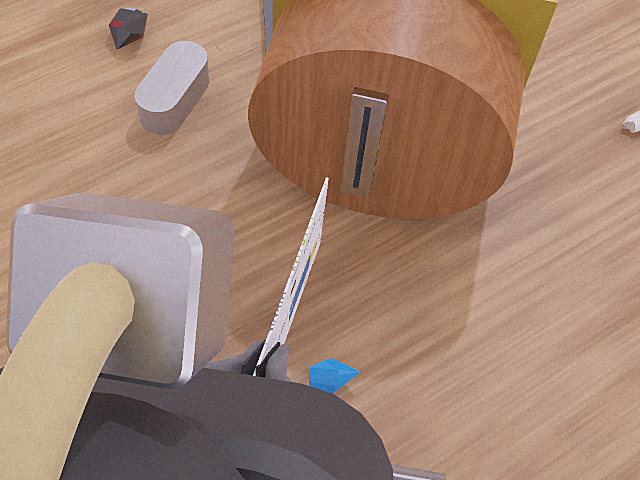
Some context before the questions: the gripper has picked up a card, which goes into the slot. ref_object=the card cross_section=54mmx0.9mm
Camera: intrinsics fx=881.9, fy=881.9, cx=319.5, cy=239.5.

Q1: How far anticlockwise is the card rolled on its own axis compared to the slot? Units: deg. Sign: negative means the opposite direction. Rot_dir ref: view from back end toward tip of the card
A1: -1
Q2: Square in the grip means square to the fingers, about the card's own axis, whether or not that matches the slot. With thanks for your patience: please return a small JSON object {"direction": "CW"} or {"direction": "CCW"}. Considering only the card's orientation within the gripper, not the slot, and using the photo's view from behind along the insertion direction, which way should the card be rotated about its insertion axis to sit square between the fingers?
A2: {"direction": "CCW"}
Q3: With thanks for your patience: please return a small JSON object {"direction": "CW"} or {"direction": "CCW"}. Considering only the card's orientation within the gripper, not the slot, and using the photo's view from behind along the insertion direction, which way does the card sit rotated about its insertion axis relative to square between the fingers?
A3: {"direction": "CW"}
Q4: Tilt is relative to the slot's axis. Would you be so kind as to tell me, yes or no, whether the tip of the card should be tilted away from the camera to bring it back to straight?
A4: Yes
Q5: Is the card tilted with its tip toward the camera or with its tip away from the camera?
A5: It's tilted 3° with its tip toward the camera.
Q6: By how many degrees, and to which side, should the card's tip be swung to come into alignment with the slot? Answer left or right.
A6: 4 degrees, left
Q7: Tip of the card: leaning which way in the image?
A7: Right
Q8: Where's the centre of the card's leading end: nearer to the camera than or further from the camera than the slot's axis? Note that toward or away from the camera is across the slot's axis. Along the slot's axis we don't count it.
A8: further
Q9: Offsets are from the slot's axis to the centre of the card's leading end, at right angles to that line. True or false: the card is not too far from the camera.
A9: False
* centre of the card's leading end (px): (323, 212)
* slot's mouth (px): (361, 150)
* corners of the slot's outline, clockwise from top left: (364, 106), (371, 107), (358, 188), (352, 187)
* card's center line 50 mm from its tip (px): (281, 327)
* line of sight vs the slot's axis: 54°
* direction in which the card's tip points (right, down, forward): [0.30, -0.85, 0.44]
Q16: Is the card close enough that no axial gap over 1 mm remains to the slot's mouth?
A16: no
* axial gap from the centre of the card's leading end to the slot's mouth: 29.8 mm
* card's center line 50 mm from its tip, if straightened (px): (291, 327)
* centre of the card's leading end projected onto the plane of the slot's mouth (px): (339, 151)
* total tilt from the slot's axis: 5°
